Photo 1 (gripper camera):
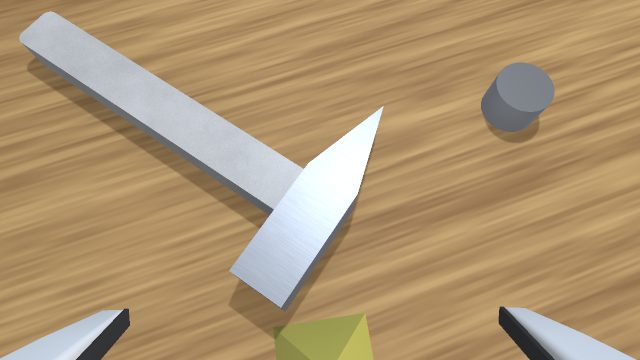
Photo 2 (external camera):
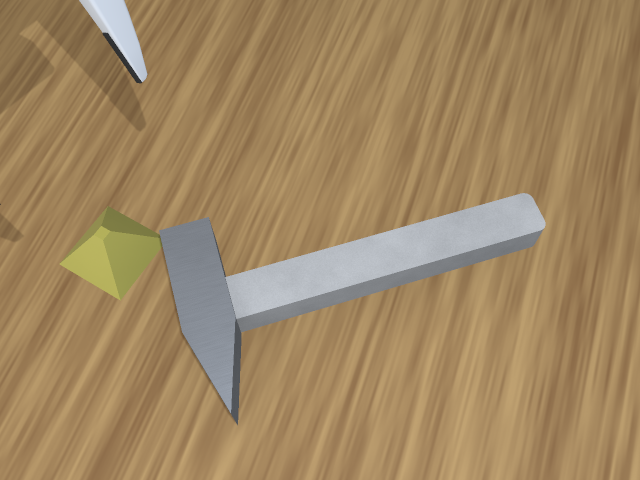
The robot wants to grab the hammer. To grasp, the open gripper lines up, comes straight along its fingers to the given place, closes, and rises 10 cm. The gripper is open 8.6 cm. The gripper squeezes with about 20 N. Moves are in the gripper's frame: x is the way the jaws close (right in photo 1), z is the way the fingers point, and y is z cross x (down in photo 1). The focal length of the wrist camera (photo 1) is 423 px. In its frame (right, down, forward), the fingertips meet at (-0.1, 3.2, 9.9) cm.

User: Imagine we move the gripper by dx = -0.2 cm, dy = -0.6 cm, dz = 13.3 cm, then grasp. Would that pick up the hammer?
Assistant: No
